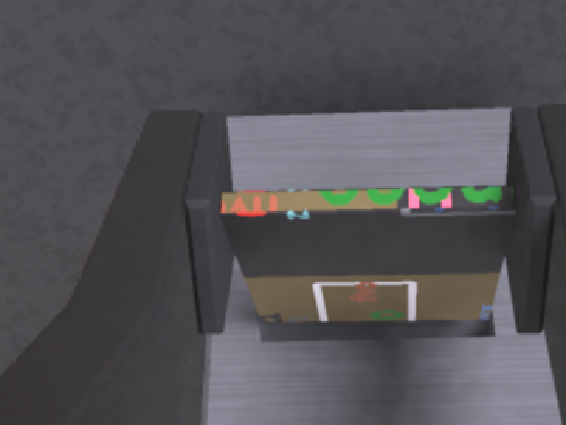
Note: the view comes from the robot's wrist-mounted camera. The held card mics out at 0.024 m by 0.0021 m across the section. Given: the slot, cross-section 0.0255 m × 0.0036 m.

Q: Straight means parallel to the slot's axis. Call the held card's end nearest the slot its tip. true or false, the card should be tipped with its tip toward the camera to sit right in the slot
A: true

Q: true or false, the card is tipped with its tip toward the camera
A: false

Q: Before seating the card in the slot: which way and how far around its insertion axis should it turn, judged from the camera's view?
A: counterclockwise 2°
